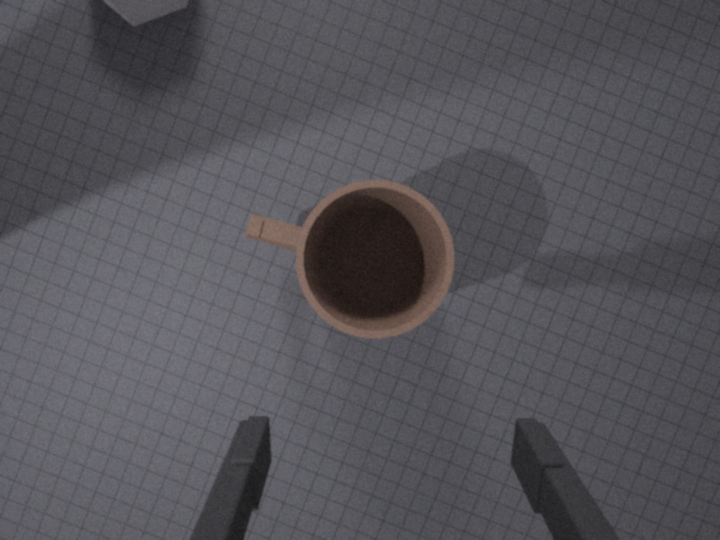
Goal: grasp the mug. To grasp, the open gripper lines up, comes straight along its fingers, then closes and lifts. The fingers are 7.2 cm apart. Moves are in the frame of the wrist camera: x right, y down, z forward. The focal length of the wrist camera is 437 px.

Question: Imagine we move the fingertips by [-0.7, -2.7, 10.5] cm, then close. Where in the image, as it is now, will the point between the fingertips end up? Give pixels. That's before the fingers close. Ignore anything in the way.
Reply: [363, 313]

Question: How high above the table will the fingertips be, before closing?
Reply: 4.8 cm

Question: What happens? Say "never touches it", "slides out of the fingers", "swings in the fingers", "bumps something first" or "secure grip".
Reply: slides out of the fingers
